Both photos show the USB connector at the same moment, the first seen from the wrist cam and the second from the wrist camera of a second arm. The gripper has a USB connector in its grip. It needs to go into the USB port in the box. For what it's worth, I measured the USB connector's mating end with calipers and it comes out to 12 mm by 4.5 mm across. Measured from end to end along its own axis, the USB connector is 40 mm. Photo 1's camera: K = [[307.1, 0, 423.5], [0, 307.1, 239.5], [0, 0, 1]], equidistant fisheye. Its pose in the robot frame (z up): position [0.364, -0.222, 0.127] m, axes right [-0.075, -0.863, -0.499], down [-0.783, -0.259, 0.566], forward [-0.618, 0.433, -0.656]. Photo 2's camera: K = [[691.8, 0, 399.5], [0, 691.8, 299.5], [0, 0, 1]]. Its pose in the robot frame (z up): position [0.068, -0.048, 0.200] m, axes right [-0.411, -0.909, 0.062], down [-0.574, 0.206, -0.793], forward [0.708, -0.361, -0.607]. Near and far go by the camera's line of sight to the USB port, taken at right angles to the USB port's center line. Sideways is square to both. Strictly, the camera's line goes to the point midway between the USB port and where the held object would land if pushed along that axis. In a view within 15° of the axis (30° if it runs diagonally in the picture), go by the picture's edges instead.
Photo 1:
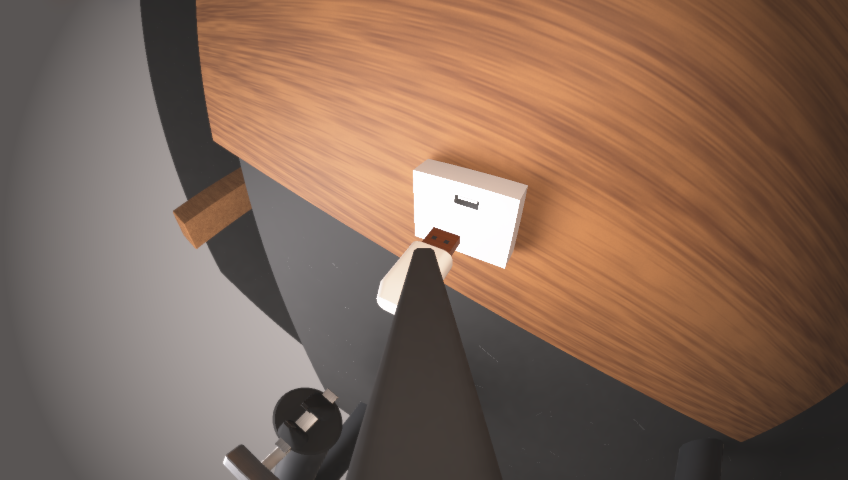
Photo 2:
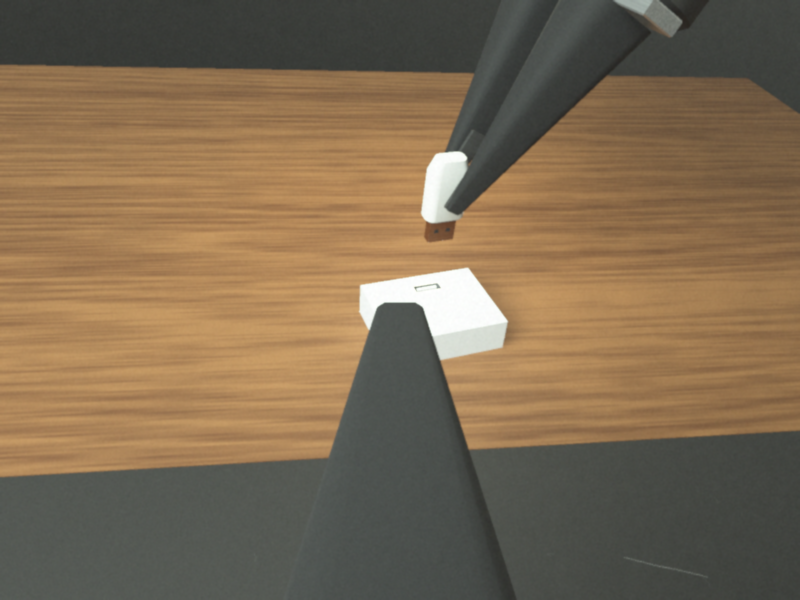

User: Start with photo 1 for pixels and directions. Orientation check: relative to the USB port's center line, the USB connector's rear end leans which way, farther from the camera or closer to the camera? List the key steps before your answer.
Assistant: Tip at [446, 234]
30 mm back along its center line: [407, 288]
If it were straight, that would be at [406, 284]
The difference has a component of 2.9 px farther from the camera
At about 1.56 px/mm, that's 2.9 / 1.56 = 1.9 mm
Its rear end leans asin(1.9 / 30) = 4° that way, so its tip points closer to the camera
Final answer: Farther
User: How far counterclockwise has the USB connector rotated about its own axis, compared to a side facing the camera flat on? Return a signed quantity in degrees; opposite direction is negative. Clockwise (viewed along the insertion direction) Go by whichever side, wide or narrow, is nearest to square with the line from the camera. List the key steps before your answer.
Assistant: Across its tip, its midline runs from [433, 230] to [460, 239]
Square to the camera, that would run from [434, 226] to [458, 243]
So it's rolled about 25° counterclockwise
Final answer: 25
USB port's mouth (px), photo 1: [466, 202]
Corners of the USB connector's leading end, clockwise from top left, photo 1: [433, 226], [460, 235], [460, 243], [433, 234]
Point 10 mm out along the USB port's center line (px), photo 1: [457, 213]
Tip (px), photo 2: [438, 238]
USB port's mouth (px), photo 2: [427, 287]
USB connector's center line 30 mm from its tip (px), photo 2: [447, 178]
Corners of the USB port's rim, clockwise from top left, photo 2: [412, 286], [437, 282], [442, 288], [416, 292]
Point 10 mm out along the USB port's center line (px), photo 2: [429, 269]
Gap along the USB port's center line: 26.0 mm
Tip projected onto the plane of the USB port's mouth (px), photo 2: [433, 286]
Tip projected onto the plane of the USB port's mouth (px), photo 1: [471, 203]
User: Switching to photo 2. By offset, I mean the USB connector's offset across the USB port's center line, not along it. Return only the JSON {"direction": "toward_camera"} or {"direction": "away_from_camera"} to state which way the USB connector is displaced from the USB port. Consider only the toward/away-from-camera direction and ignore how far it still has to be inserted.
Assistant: {"direction": "away_from_camera"}
